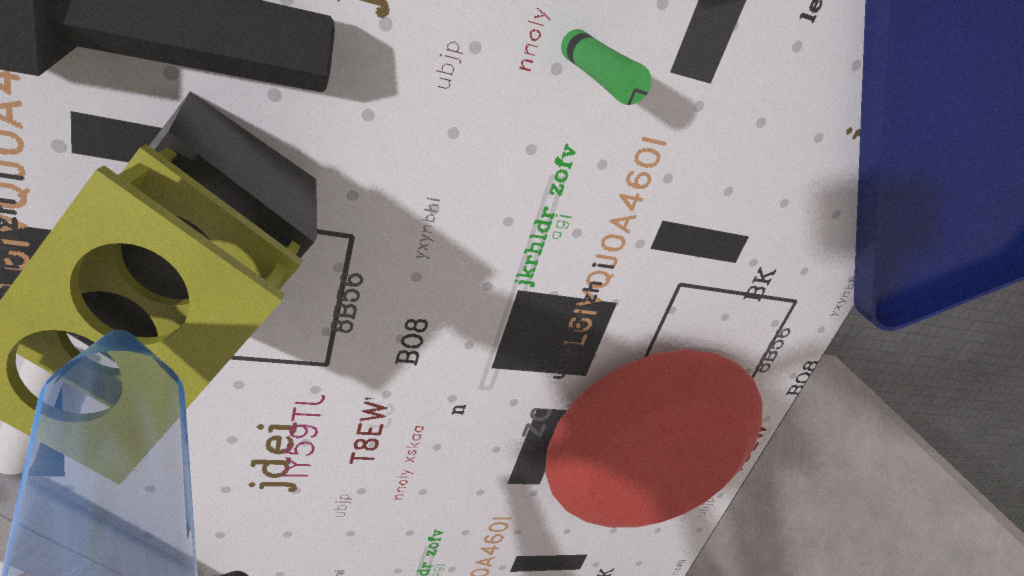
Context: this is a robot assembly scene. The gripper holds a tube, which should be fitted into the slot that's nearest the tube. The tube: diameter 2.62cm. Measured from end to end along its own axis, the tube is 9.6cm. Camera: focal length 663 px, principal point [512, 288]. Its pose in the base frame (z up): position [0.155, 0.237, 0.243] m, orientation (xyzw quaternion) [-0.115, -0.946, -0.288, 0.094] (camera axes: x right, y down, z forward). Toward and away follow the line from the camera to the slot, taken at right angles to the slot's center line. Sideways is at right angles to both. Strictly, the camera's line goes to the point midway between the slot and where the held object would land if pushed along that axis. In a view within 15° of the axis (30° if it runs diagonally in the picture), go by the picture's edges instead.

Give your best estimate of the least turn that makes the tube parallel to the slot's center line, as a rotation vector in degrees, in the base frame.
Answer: [11, 18, 2]
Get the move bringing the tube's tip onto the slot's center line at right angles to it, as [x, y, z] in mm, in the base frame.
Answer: [-0.6, -6.4, -1.1]
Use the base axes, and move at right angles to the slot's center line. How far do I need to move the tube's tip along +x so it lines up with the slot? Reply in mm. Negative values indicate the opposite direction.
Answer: -0.6
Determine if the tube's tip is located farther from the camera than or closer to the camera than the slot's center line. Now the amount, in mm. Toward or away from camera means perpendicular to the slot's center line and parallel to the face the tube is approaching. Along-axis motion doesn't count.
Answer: 3.8 mm farther
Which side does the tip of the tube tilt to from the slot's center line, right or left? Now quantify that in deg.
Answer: 19° left
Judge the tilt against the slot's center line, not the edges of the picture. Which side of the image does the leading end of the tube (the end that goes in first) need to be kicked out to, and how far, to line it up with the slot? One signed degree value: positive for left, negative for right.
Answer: -19°
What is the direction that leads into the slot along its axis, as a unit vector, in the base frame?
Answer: [-0.12, 0.17, -0.98]
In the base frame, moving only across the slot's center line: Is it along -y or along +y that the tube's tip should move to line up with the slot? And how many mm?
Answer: 6.4 mm -y
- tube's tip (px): [118, 341]
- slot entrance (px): [130, 295]
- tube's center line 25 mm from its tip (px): [114, 408]
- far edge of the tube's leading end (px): [109, 351]
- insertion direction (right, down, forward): [-0.09, -0.40, 0.91]
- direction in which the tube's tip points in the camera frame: [-0.42, -0.48, 0.77]
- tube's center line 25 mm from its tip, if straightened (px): [62, 401]
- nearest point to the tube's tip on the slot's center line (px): [108, 316]
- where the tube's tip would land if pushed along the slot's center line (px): [139, 319]
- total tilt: 21°
